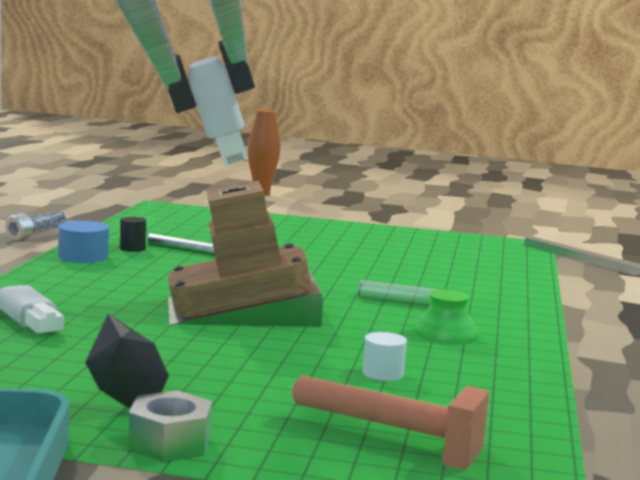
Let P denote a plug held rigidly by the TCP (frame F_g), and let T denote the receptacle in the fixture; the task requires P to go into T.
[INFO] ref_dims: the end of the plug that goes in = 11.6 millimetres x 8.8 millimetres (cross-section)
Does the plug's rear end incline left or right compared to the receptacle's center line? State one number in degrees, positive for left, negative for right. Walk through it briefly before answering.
Tip at (235,160)
30 mm back along its center line: (216,101)
If it were straight, that would be at (223,97)
The difference has a component of 8.1 px left
At about 2.19 px/mm, that's 8.1 / 2.19 = 3.7 mm
Its rear end leans asin(3.7 / 30) = 7° that way, so its tip points right
Answer: 7
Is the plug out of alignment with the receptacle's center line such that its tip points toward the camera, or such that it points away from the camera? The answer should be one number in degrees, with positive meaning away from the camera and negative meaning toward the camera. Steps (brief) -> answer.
If it were straight, the plug would be seen about 80° from end-on
It's seen about 70° from end-on
Its rear end leans 80 - 70 = 10° toward the camera, so its tip points away from the camera
Answer: 10
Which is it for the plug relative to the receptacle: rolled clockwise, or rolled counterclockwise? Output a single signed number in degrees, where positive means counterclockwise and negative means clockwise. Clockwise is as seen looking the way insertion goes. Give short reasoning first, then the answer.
Across its tip, its midline runs from (223,164) to (247,156)
Matched to the receptacle, that would run from (223,164) to (247,156)
So it's rolled about 0°
Answer: 0
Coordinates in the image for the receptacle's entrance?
(234,190)
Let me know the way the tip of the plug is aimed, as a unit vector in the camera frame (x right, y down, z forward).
[0.26, 0.86, 0.43]
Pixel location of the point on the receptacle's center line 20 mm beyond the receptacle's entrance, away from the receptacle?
(226,149)
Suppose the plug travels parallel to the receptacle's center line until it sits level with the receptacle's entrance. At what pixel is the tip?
(241,189)
